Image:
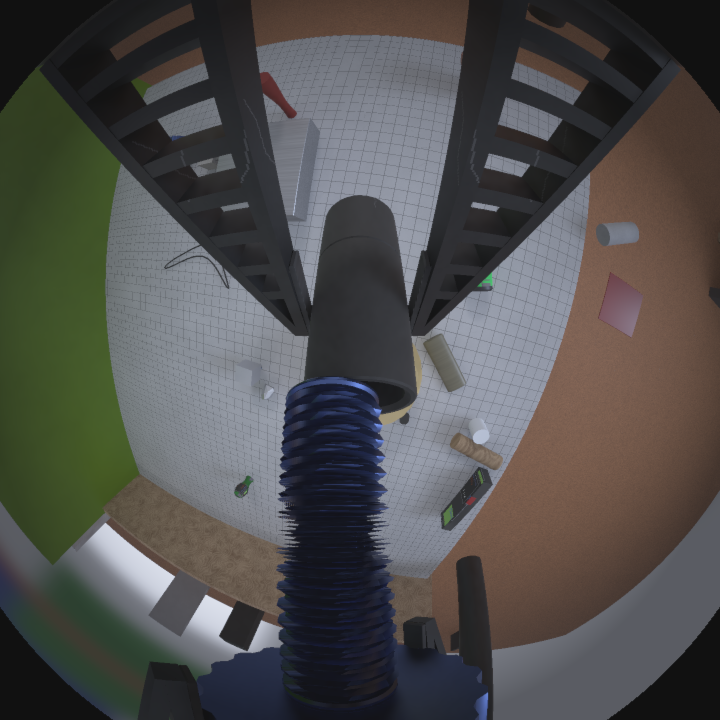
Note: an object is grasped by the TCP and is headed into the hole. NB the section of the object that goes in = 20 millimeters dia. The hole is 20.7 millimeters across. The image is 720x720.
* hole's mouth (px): (360, 401)
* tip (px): (332, 400)
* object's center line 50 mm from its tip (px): (338, 651)
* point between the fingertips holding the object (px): (329, 655)
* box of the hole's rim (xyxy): [314, 383, 405, 413]
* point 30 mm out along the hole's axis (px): (360, 535)
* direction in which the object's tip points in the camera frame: [-0.04, -0.80, 0.60]
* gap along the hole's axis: 1.7 mm
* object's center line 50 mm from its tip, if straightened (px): (330, 634)
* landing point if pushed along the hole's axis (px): (332, 392)

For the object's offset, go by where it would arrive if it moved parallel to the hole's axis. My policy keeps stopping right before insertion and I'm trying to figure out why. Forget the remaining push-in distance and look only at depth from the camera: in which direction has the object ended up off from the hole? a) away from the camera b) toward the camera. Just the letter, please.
b

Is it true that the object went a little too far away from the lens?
No

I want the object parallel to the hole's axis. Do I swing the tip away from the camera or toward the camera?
toward

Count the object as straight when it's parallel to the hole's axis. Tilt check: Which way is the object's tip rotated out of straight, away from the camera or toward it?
The tip is rotated 9° away from the camera.

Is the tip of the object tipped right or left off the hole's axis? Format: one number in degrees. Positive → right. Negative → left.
-2

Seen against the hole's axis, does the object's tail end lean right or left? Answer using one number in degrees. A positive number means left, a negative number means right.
-2
